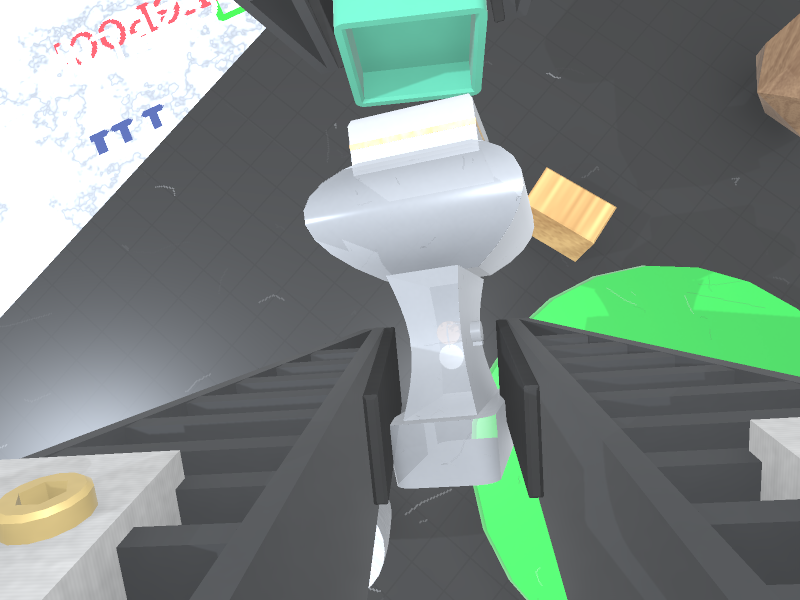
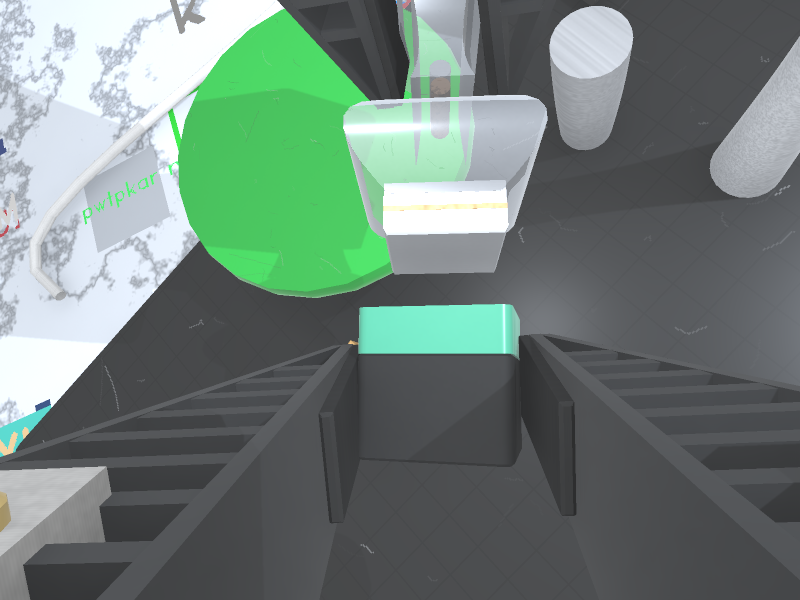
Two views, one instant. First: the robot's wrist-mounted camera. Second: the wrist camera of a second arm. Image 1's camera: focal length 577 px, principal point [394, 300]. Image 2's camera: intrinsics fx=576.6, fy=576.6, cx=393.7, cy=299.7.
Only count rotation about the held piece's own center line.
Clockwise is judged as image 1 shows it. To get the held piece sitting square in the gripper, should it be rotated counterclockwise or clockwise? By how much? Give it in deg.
clockwise, 11 degrees
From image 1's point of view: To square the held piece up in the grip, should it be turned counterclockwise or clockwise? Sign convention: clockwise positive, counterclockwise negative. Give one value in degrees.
11
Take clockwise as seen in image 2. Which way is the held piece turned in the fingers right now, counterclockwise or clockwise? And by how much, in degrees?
clockwise, 11 degrees
